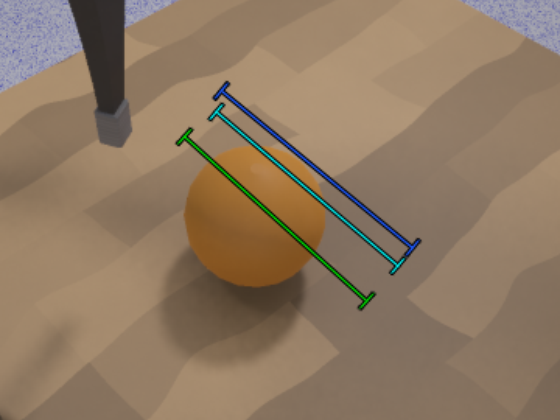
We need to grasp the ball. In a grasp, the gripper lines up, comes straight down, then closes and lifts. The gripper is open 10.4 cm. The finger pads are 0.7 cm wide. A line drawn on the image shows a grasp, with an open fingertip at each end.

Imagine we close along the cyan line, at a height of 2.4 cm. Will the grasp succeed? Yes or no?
No
